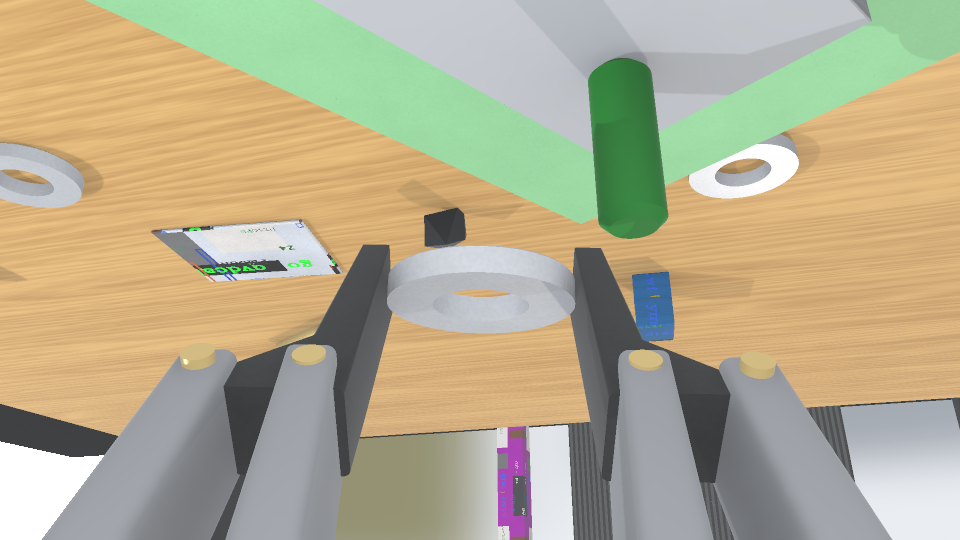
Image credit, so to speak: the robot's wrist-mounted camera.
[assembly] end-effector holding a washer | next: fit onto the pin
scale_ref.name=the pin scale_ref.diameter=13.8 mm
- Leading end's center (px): (481, 281)
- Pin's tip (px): (633, 228)
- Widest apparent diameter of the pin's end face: 50 px
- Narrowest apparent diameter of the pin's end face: 22 px
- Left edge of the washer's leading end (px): (390, 283)
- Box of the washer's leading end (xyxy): [388, 244, 574, 310]
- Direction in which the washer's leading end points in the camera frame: [0.02, -0.93, 0.37]
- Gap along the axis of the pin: 12.1 mm
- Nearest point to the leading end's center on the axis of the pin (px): (639, 284)
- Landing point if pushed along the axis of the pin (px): (481, 224)
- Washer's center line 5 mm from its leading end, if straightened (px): (481, 305)

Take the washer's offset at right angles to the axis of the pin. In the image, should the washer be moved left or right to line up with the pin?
Right

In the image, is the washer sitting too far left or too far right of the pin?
Left

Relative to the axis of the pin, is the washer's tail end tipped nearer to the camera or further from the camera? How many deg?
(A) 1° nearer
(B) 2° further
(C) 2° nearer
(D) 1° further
B

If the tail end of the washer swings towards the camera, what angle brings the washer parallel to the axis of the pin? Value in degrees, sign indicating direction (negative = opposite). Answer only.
2

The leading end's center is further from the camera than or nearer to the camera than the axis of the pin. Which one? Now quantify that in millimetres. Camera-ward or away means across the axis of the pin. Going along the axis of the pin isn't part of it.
Nearer, 5.3 mm

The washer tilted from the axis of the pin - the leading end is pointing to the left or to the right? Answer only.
Right

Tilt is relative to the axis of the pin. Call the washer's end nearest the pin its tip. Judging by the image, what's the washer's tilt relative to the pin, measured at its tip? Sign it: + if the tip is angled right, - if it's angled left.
2°
